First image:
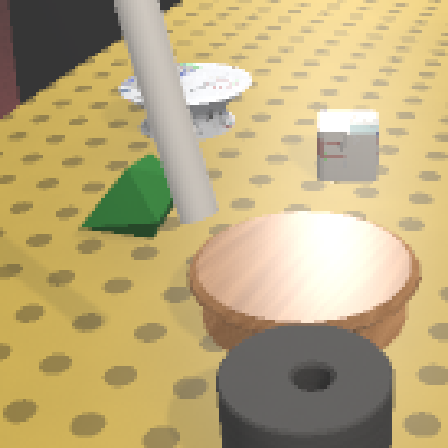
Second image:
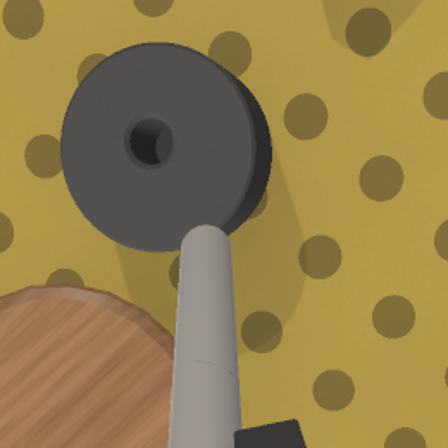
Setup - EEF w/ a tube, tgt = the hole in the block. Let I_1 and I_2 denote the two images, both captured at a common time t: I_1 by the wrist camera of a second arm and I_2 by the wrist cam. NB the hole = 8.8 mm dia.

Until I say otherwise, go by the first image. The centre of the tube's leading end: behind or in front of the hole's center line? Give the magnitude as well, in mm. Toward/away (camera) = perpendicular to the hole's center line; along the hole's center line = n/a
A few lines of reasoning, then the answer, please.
The first image: leading end at [199, 215], hole at [312, 375]
The second image: leading end at [206, 250], hole at [150, 141]
Let g be the gap along the axis, d the offset away from the first image's camera, and s the offset to the right in the first image
s ≈ -22.4 mm
In the first image it looks 33.4 mm out along the axis: 0.79 g + 0.61 d + 0.05 s = 33.4
In the second image it looks 14.8 mm across the axis (down is positive): 1.0 d - 0.06 s = 14.8
Solving: g = 33.3 mm, d = 13.5 mm
Final answer: 13.5 mm behind
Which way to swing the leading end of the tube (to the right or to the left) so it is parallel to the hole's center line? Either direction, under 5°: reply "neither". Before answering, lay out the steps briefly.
Leading end at [199, 215]
30 mm back along its center line: [157, 77]
If it were straight, that would be at [191, 77]
The difference has a component of 36.8 px to the left
At about 5.02 px/mm, that's 36.8 / 5.02 = 7.3 mm
Its rear end leans asin(7.3 / 30) = 14° that way, so its leading end points to the right
Final answer: Left
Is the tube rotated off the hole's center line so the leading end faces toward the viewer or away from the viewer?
Toward
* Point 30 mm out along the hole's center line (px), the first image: [310, 255]
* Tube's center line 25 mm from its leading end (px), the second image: [205, 297]
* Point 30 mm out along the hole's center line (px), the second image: [110, 130]
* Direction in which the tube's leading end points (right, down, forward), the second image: [0.00, -0.50, 0.87]
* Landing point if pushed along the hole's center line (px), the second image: [236, 245]
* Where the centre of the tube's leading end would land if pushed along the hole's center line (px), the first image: [210, 345]
